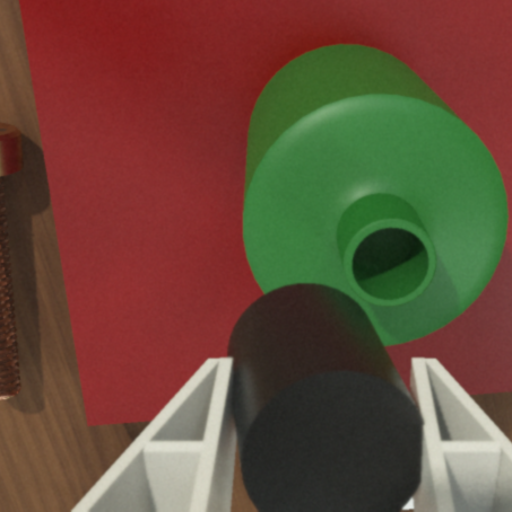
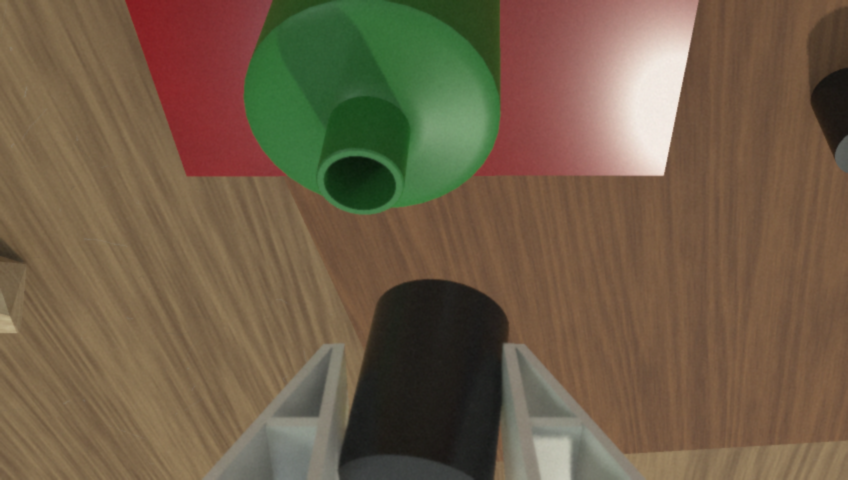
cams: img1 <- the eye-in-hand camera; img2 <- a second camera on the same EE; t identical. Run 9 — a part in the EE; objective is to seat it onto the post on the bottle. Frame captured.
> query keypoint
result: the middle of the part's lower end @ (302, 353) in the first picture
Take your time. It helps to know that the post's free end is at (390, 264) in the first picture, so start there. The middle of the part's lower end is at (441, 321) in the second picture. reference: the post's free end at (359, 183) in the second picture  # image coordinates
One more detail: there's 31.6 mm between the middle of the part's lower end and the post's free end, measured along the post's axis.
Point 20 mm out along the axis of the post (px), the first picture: (407, 310)
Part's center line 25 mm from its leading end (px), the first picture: (331, 442)
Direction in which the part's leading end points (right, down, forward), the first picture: [-0.15, -0.29, 0.94]
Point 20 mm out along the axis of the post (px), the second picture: (345, 264)
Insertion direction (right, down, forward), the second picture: [0.06, -0.72, 0.70]
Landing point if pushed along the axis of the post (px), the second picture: (449, 184)
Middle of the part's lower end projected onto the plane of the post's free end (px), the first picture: (294, 271)
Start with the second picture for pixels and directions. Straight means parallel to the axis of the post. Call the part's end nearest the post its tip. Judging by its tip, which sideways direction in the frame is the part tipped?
Right
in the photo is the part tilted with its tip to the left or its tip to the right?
right
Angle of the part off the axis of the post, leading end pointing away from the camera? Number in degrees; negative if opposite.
-3
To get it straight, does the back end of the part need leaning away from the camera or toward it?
Toward the camera
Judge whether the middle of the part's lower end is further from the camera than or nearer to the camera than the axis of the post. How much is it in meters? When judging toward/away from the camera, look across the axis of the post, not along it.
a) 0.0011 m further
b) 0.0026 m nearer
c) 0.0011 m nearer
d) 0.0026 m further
b
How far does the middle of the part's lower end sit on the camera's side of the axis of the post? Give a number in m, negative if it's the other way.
+0.0026
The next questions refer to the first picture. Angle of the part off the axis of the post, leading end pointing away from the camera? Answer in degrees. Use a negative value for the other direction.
+1
